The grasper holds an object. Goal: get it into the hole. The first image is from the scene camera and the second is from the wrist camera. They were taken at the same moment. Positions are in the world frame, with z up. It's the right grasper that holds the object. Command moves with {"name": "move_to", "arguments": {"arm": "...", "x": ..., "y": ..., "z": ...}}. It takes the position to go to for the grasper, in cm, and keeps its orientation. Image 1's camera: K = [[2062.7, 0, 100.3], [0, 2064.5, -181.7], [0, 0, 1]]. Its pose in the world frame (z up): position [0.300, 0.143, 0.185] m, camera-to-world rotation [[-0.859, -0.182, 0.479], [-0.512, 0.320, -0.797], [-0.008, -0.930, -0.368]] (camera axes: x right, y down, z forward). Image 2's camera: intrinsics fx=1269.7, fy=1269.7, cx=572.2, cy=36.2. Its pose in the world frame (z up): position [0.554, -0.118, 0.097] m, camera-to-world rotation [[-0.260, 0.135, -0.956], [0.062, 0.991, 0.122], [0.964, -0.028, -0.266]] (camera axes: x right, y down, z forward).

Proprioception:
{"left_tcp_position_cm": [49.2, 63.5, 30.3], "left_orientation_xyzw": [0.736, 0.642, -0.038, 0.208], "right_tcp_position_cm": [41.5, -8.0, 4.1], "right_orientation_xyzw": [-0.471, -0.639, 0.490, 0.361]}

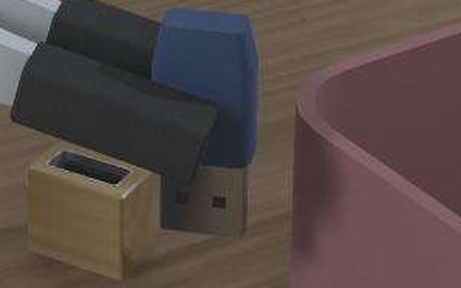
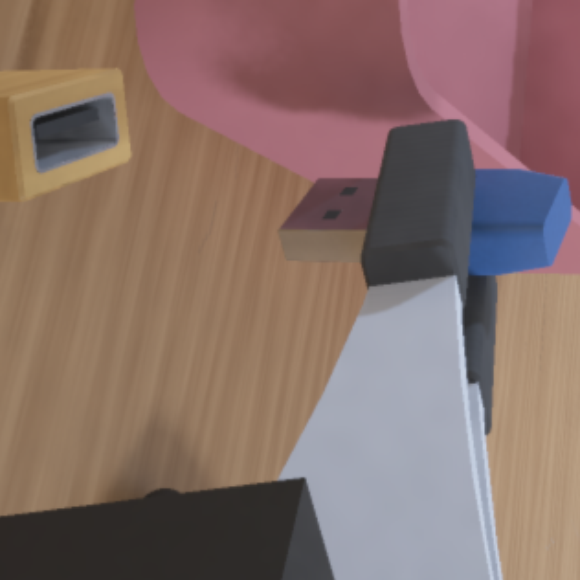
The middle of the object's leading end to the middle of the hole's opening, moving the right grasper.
{"name": "move_to", "arguments": {"arm": "right", "x": 44.4, "y": -9.7, "z": 3.3}}

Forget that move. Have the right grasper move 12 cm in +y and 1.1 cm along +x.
{"name": "move_to", "arguments": {"arm": "right", "x": 42.6, "y": 4.0, "z": 4.1}}
